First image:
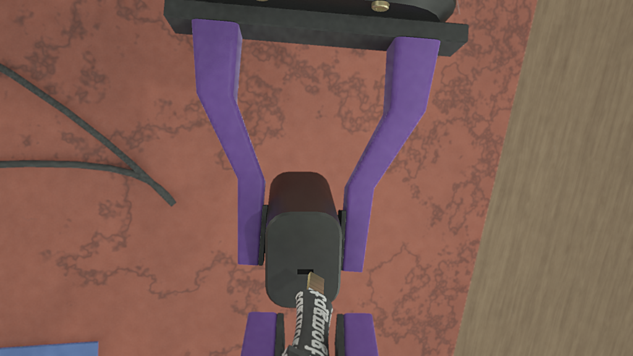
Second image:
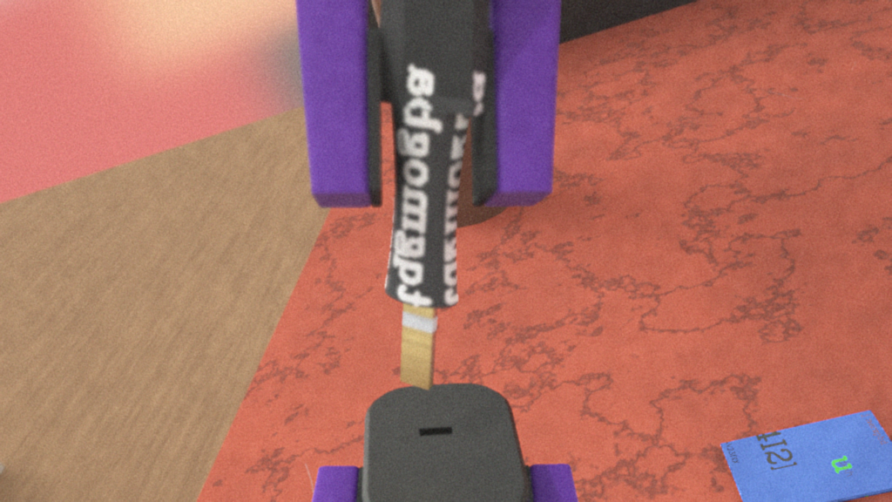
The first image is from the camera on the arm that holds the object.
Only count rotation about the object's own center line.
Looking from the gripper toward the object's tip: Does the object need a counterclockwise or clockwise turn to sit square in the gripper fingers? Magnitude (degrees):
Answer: counterclockwise, 31°

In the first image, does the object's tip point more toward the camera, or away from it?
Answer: away
